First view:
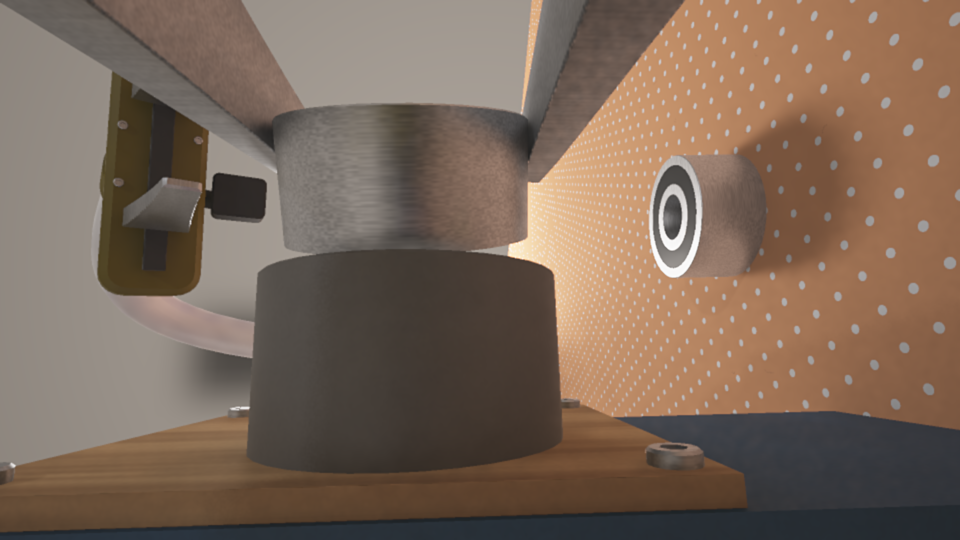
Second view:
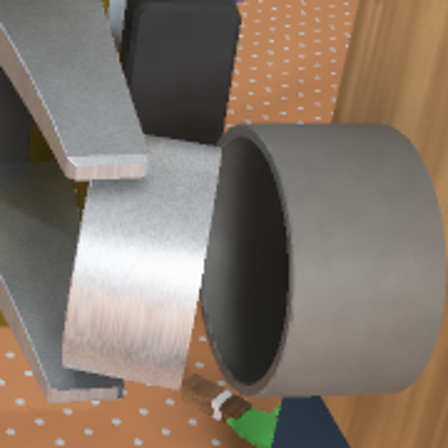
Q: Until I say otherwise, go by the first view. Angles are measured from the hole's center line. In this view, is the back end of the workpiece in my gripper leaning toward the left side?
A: Yes
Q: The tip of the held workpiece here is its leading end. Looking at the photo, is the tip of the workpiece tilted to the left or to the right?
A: To the right.
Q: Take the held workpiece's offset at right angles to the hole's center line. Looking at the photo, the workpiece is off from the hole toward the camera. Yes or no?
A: No
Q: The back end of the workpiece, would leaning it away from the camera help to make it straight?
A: Yes
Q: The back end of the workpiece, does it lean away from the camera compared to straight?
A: No
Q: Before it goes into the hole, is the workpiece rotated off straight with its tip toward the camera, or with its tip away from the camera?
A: It's rotated with its tip away from the camera.
